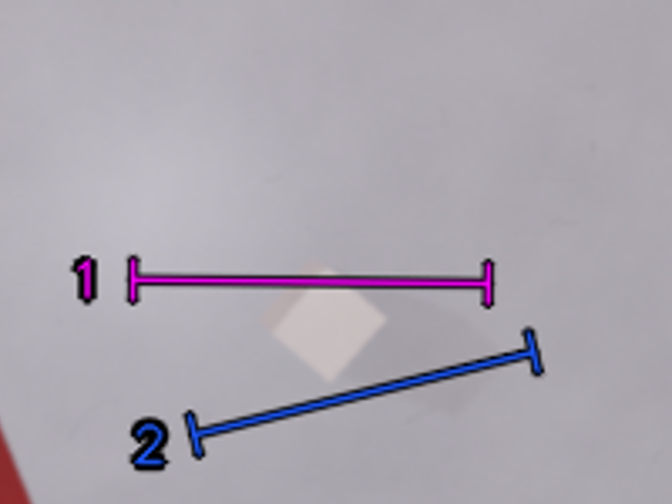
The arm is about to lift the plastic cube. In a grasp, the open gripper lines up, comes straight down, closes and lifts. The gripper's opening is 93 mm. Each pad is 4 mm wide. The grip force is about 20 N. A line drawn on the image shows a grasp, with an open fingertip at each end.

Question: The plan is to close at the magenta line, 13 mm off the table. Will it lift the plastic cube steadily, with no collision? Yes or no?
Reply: No
